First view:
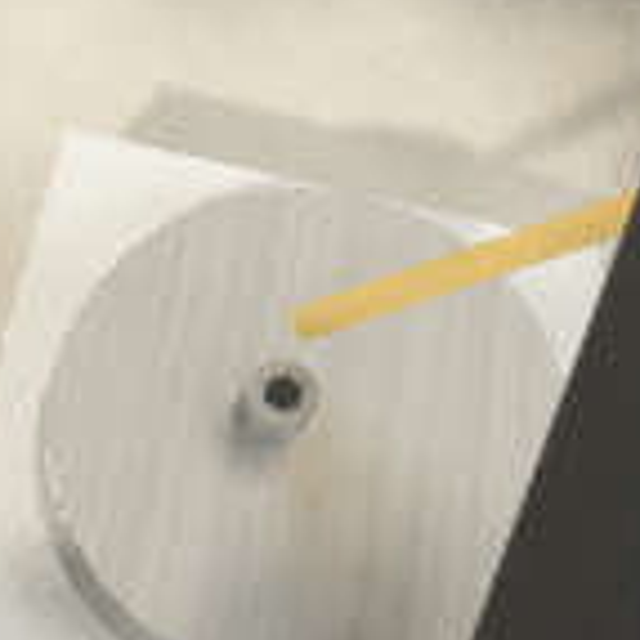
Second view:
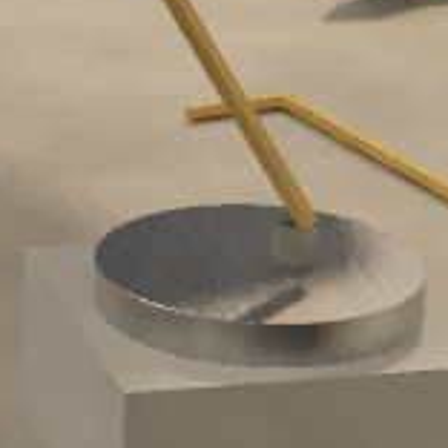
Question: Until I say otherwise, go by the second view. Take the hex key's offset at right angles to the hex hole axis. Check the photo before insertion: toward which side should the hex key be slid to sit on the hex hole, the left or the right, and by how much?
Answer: The left, 1.6 mm
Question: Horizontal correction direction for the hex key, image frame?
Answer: left
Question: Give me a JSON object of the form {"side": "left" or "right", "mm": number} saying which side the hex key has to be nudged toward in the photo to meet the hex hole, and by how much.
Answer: {"side": "left", "mm": 1.6}
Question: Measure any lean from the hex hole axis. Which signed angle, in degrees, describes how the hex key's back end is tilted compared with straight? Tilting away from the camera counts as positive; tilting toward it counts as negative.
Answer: -11°
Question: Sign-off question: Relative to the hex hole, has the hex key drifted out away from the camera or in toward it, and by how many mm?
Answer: In toward the camera, 5.6 mm
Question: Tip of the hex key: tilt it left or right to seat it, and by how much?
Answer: Left by 30°
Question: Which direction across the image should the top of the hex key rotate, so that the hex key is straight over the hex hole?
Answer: Right
